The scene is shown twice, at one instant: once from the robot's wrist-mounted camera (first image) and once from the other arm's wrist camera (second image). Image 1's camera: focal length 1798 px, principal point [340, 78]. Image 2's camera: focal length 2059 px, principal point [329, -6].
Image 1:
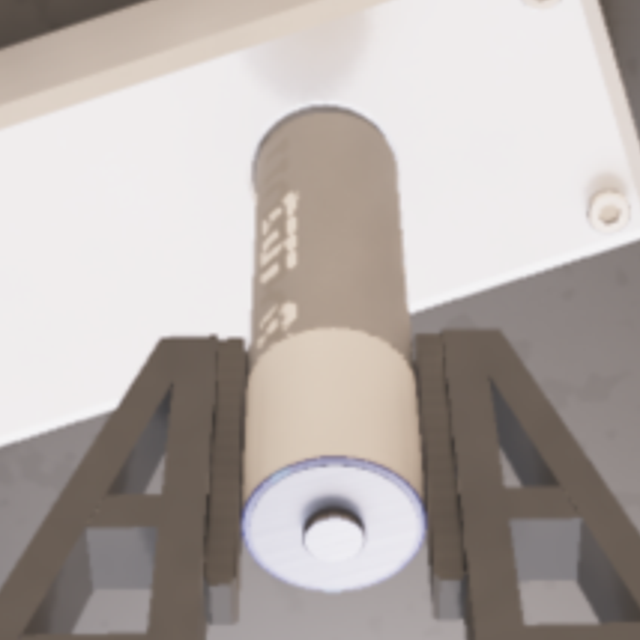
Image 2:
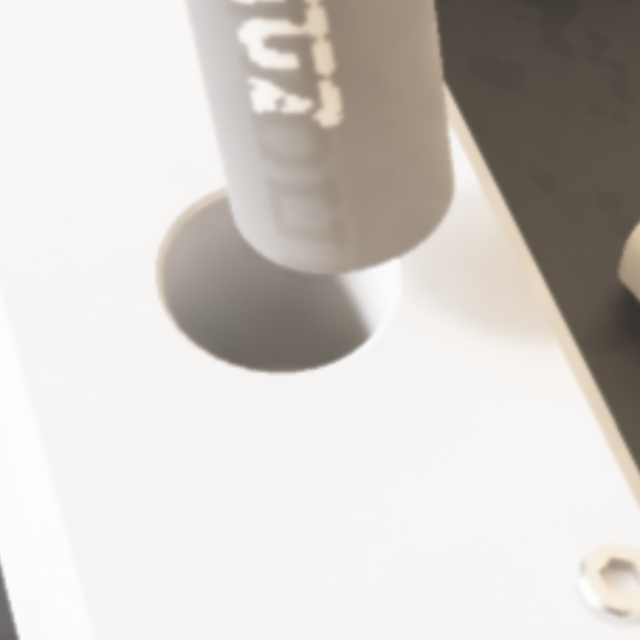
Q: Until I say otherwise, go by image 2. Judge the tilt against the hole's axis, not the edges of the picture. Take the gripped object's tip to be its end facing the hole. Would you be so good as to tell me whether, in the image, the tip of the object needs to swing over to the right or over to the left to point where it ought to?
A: It needs to swing 12° over to the left.

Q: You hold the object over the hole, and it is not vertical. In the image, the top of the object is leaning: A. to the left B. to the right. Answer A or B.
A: A

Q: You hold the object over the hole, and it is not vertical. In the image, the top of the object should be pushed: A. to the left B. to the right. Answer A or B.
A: B

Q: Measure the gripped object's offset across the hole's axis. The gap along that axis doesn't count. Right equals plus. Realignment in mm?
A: -3.6 mm

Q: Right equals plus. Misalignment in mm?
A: 3.6 mm

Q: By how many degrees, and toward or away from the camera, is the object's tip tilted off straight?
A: 2 degrees, toward the camera.
